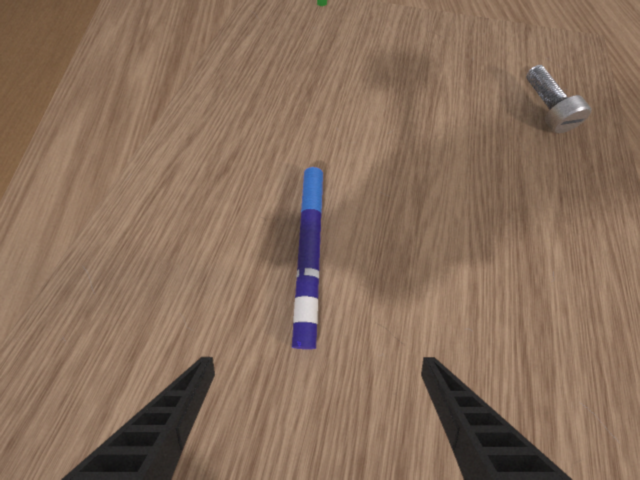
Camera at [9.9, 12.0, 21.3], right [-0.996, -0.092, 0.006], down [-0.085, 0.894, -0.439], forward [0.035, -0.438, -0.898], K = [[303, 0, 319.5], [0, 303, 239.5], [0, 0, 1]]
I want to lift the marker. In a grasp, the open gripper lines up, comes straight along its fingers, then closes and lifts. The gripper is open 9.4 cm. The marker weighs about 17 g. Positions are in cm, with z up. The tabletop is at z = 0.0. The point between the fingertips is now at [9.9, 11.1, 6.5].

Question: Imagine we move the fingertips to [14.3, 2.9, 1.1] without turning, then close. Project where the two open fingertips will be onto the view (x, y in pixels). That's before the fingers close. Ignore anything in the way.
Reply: [206, 245] and [334, 245]

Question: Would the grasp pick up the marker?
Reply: Yes.
